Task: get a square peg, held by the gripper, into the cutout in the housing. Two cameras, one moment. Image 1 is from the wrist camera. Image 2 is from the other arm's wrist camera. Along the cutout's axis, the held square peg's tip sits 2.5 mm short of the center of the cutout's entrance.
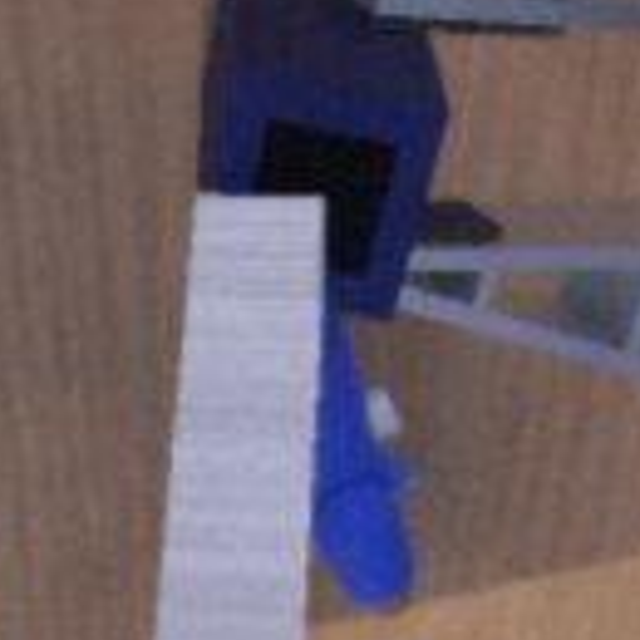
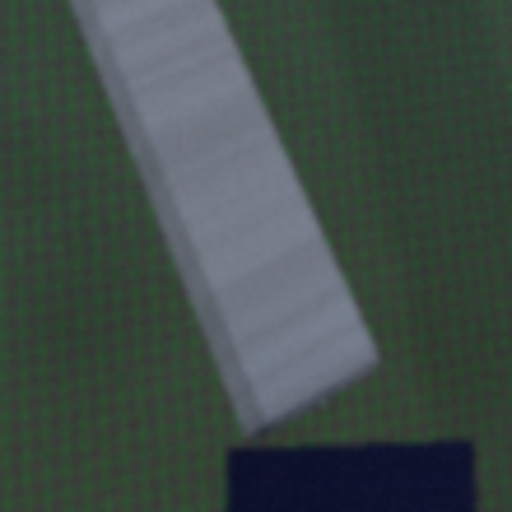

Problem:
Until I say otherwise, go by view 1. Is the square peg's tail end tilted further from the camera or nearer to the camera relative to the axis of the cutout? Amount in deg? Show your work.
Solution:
If it were straight, the square peg would be seen about 21° from end-on
It's seen about 46° from end-on
Its tail end leans 46 - 21 = 25° further from the camera, so its tip points nearer to the camera
So: further, 25°

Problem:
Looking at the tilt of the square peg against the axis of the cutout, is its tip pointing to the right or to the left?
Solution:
right

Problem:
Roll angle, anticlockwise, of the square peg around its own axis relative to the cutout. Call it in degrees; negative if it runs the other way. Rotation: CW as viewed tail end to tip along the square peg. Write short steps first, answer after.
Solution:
Across its tip, its midline runs from [208, 237] to [316, 237]
Matched to the cutout, that would run from [209, 227] to [314, 247]
So it's rolled about 14° anticlockwise
So: 14

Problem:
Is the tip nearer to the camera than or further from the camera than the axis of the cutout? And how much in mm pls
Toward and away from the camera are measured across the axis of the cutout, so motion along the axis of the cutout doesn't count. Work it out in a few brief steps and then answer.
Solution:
View 1: tip at [262, 237], cutout at [318, 200]
View 2: tip at [315, 406], cutout at [350, 444]
Let g be the gap along the axis, d the offset away from view 1's camera, and s the offset to the right in view 1
s ≈ -4.4 mm
In view 1 it looks 1.9 mm out along the axis: 0.34 g + 0.94 d + 0.04 s = 1.9
In view 2 it looks 2.5 mm out along the axis: 1.0 g = 2.5
Solving: g = 2.5 mm, d = 1.3 mm
So: further, 1.3 mm
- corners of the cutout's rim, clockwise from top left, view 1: [267, 117], [400, 145], [365, 279], [239, 253]
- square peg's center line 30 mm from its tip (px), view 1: [236, 576]
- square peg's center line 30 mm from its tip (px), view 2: [158, 42]
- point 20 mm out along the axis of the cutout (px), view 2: [345, 147]
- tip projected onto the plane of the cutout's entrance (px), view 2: [315, 445]
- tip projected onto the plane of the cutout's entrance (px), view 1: [261, 225]

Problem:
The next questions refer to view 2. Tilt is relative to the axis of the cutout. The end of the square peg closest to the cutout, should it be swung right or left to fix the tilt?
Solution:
It should be swung left.
